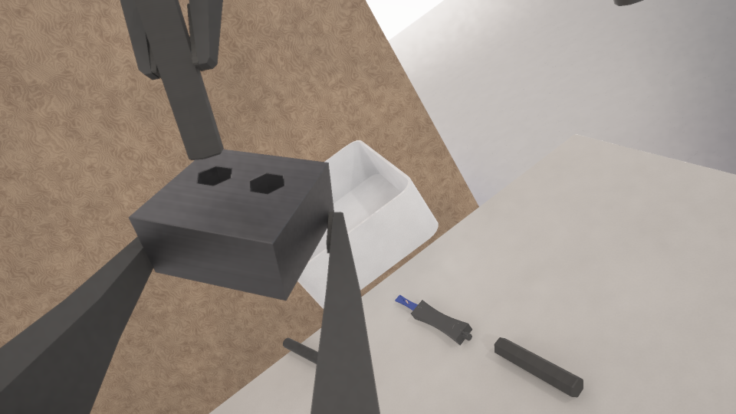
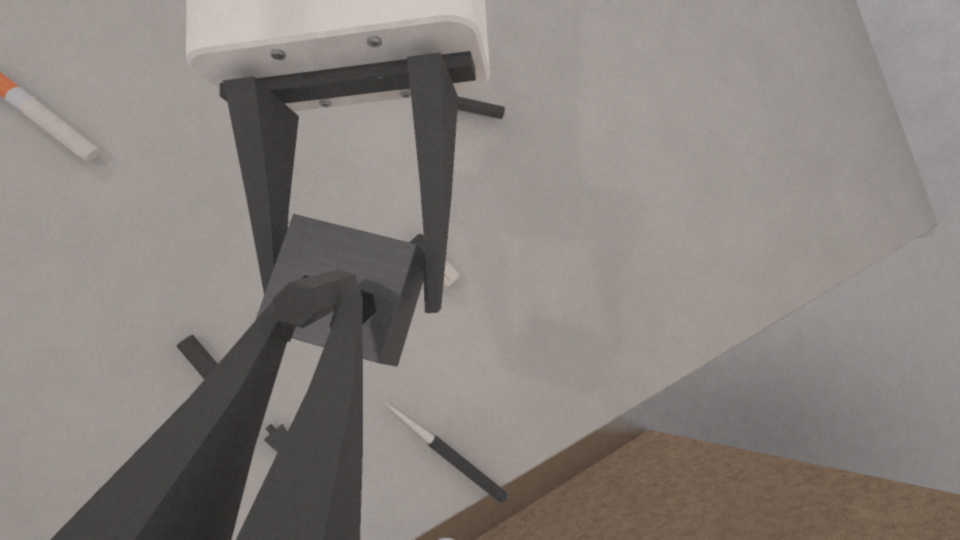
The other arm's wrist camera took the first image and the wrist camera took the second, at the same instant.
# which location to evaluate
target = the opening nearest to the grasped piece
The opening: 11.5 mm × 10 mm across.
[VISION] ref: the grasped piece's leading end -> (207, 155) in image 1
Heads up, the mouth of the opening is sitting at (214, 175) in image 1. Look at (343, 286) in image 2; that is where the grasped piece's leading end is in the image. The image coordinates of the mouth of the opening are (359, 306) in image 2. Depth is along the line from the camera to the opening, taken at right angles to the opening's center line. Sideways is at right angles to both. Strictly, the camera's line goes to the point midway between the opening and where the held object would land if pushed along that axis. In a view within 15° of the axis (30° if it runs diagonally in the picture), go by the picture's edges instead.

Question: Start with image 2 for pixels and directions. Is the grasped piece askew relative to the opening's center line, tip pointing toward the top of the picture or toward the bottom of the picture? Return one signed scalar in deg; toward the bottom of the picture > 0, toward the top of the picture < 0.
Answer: -10
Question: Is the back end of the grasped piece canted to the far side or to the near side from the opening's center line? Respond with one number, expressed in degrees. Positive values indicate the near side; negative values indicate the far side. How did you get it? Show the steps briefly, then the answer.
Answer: Tip at (343, 286)
30 mm back along its center line: (317, 296)
If it were straight, that would be at (301, 264)
The difference has a component of 27.2 px to the near side
At about 3.76 px/mm, that's 27.2 / 3.76 = 7.2 mm
Its back end leans asin(7.2 / 30) = 14° that way, so its tip points to the far side
Answer: +14
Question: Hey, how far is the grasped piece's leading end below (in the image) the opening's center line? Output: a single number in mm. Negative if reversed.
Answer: -3.3
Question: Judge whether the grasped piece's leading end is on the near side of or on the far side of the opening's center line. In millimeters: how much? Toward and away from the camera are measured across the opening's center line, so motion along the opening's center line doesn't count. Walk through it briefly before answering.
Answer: Image 2: tip at (343, 286), opening at (359, 306)
Image 1: tip at (207, 155), opening at (214, 175)
Let g be the gap along the axis, d the offset away from image 2's camera, and s the offset downward in image 2
s ≈ -3.3 mm
In image 2 it looks 6.8 mm out along the axis: 0.35 g + 0.94 d + 0.02 s = 6.8
In image 1 it looks 6.0 mm out along the axis: 0.86 g - 0.4 d + 0.31 s = 6.0
Solving: g = 9.9 mm, d = 3.6 mm
Answer: 3.6 mm to the far side
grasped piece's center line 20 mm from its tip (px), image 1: (184, 84)
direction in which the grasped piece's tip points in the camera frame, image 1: [0.17, 0.92, 0.36]
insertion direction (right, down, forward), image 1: [0.04, 0.79, 0.61]
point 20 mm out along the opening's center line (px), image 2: (336, 295)
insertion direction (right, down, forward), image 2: [0.11, 0.22, 0.97]
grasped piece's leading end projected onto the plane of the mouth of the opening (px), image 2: (354, 292)
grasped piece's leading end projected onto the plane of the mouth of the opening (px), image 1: (216, 183)
